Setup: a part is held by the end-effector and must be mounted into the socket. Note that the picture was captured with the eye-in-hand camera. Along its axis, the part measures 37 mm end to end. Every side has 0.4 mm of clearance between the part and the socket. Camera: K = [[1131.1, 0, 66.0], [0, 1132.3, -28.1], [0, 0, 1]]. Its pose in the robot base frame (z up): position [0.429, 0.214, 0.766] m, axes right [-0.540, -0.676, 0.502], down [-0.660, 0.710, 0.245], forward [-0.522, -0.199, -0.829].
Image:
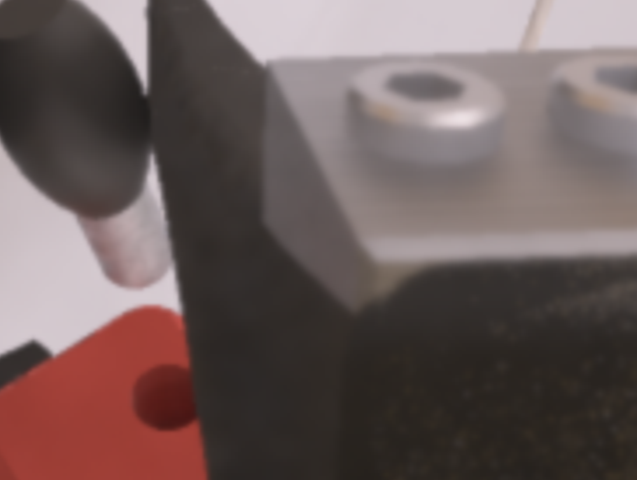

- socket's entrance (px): (167, 396)
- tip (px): (141, 263)
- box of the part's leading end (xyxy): [110, 238, 172, 289]
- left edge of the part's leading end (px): (110, 272)
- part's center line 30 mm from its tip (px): (50, 65)
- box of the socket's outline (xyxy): [130, 364, 205, 431]
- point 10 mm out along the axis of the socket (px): (159, 349)

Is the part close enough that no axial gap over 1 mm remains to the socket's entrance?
no
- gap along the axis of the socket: 26.0 mm
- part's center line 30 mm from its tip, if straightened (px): (107, 66)
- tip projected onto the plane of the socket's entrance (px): (163, 396)

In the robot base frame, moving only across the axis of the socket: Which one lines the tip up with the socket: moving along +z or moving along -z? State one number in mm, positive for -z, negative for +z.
-0.4

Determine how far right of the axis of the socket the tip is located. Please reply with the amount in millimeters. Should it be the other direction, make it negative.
-0.5

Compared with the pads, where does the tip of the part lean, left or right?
right

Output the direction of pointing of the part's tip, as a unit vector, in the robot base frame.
[-0.97, 0.24, -0.04]

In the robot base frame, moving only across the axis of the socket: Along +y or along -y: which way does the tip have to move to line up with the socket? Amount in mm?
-y, 0.3 mm

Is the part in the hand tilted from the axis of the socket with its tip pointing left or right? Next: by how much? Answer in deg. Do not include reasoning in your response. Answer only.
right, 11°

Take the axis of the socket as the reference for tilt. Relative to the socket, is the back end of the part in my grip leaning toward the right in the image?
No

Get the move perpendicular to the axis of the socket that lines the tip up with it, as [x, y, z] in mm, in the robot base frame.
[-0.2, -0.3, 0.4]

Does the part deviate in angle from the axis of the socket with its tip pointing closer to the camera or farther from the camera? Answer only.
closer

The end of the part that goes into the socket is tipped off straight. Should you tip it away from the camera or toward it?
away
